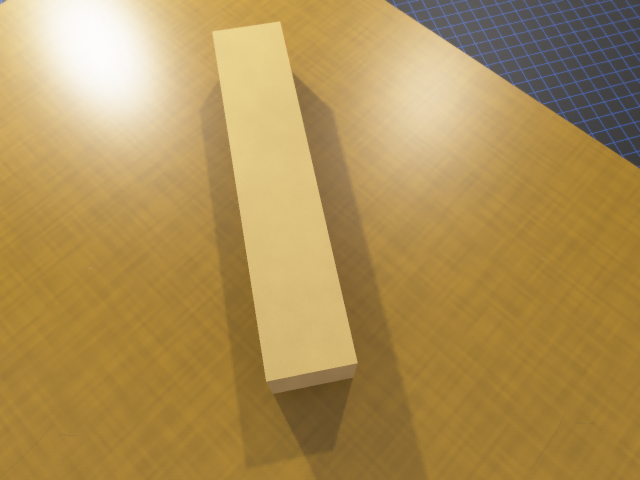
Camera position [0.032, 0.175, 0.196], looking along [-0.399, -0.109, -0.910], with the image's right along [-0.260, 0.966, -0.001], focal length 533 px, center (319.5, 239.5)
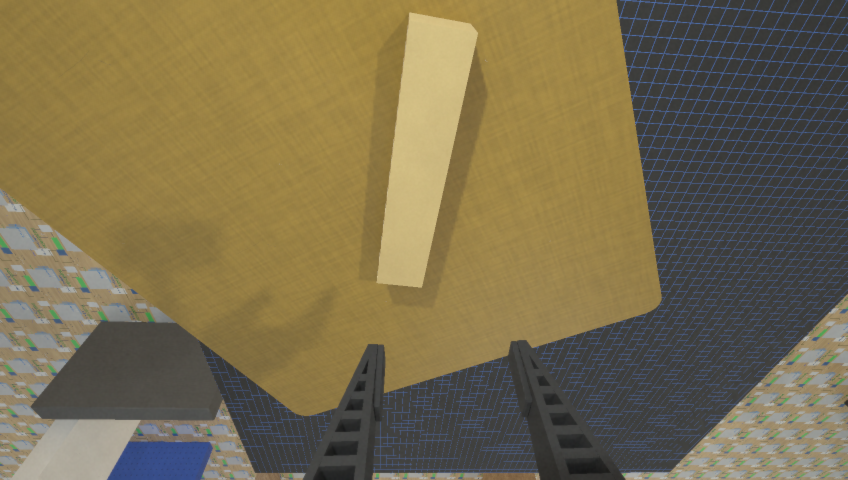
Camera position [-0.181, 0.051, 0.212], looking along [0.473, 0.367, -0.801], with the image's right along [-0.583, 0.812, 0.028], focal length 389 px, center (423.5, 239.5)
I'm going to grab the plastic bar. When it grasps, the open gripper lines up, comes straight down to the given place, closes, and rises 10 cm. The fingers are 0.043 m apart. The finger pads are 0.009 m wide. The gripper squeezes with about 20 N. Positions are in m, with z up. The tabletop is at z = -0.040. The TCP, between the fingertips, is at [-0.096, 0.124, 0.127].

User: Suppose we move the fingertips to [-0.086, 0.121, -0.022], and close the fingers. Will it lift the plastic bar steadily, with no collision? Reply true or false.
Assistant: true

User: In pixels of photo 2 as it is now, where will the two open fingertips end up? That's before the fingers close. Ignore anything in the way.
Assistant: [384, 172] and [448, 171]

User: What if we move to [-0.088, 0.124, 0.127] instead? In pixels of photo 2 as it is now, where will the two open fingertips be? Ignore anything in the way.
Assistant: [372, 364] and [492, 361]

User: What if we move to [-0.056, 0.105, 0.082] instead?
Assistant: [308, 302] and [400, 300]

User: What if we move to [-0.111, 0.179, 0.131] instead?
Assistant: [530, 391] and [644, 388]

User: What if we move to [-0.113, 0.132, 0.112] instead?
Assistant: [430, 301] and [547, 298]
